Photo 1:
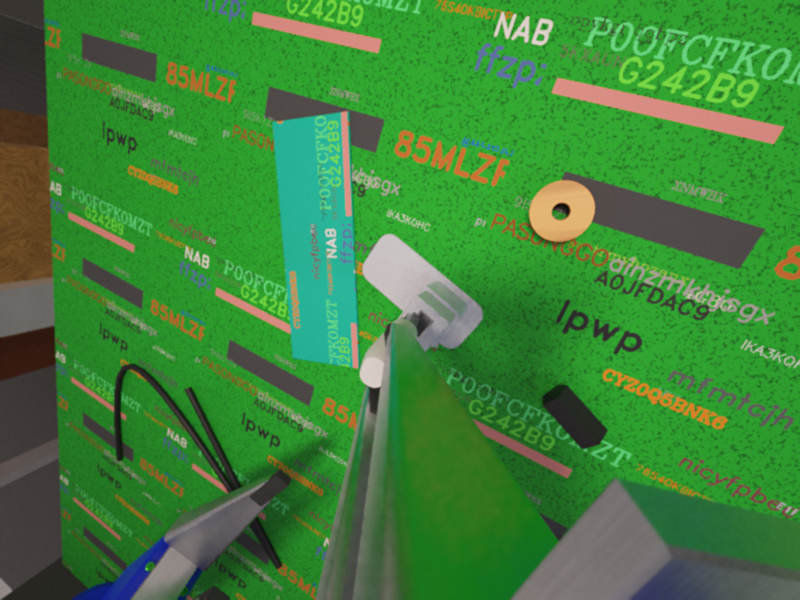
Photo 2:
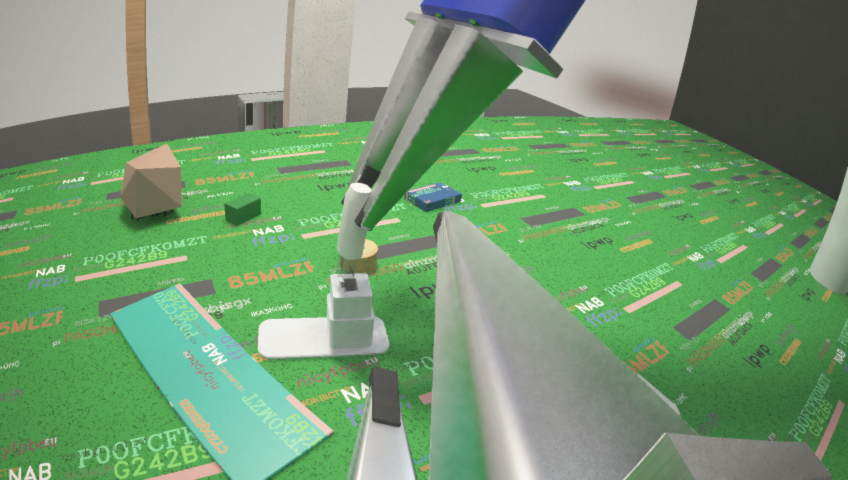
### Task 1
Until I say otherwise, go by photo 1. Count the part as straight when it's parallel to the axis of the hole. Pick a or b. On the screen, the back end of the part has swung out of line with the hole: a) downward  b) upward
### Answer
a
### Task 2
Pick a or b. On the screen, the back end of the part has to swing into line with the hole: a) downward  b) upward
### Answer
b
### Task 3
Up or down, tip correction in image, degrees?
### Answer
Down 3°
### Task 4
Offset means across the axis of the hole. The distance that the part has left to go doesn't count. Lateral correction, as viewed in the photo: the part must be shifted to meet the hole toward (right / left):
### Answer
Right
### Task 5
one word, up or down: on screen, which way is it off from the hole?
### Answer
up
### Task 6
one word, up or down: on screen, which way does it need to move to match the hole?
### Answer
down
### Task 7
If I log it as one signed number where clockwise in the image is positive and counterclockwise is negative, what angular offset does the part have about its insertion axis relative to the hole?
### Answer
-13°
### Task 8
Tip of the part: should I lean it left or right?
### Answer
Right.
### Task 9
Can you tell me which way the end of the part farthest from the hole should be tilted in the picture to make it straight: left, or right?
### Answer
Left
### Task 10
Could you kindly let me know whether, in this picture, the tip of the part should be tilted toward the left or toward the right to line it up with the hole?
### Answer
The tip should be tilted toward the right.
